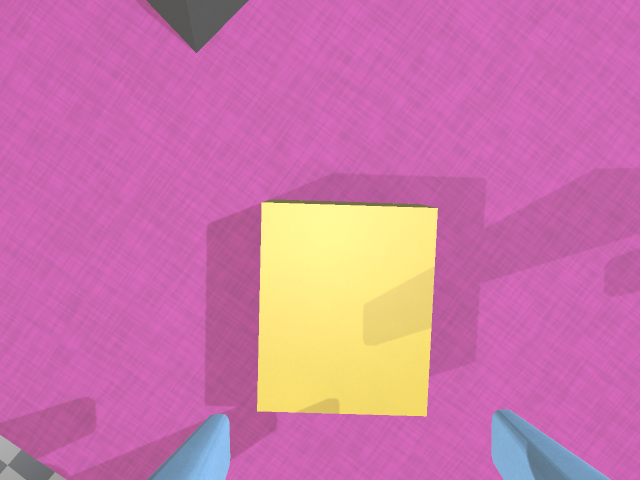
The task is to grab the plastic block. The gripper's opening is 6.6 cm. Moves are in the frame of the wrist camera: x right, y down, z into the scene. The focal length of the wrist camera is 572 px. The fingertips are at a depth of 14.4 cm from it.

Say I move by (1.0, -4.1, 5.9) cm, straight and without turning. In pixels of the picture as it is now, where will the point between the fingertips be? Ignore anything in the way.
(378, 265)

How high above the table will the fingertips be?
2.6 cm

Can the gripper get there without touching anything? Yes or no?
No

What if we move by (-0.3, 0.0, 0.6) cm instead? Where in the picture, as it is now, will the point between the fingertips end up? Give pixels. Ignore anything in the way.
(349, 428)

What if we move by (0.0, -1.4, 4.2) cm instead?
(351, 348)

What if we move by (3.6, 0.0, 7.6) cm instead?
(439, 368)
